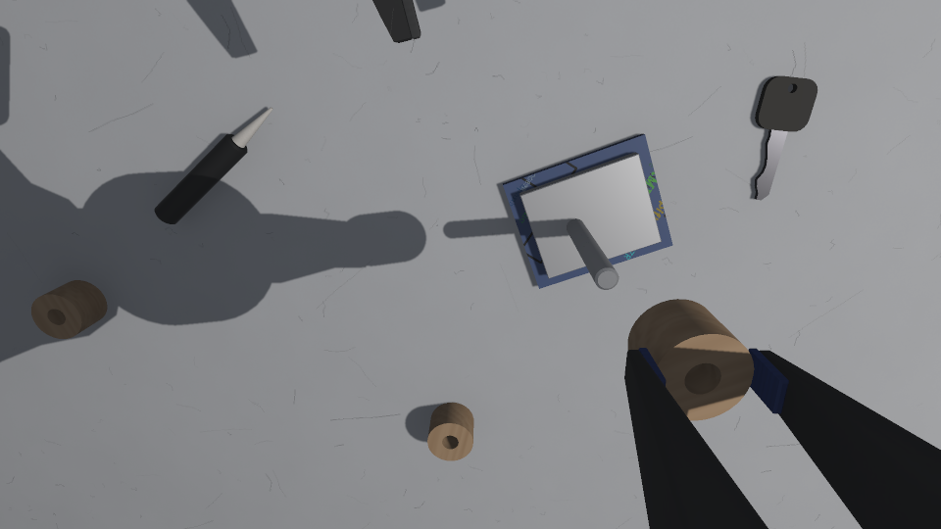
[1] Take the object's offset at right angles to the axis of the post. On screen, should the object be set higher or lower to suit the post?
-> higher
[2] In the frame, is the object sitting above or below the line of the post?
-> Below
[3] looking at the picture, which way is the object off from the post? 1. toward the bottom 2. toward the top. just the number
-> 1
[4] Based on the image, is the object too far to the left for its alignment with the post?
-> No
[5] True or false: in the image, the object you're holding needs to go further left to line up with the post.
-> True
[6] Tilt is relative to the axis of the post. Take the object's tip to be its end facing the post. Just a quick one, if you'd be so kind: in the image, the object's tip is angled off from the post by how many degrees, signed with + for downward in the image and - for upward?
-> -2°
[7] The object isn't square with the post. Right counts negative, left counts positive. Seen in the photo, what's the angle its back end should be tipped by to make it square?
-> 3°
